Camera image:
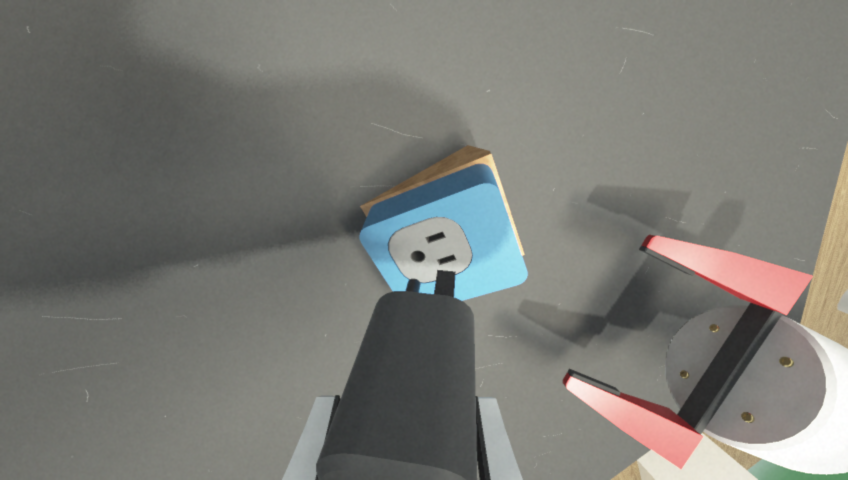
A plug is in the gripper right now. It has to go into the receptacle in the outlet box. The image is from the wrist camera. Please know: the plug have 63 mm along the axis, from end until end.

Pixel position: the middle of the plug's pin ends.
[430, 284]

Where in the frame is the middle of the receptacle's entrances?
[430, 252]

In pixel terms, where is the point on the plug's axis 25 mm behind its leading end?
[421, 340]

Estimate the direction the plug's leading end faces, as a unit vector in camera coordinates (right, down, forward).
[0.12, -0.51, 0.85]

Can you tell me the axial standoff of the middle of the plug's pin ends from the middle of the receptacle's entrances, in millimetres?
26.9

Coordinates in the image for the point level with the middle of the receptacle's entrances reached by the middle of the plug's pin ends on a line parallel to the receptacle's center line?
[432, 242]

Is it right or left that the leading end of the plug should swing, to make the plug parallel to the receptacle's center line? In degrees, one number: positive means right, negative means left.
-4

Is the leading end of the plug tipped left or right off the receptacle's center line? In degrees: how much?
4° right

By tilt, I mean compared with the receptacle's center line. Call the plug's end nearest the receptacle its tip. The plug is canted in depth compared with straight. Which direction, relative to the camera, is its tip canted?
Away from the camera

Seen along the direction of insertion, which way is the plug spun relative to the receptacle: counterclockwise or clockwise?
It's spun clockwise.

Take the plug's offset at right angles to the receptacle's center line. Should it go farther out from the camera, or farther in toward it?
Farther out from the camera, 5.4 mm.

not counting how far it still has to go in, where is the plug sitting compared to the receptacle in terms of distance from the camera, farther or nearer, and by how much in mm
nearer, 5.4 mm
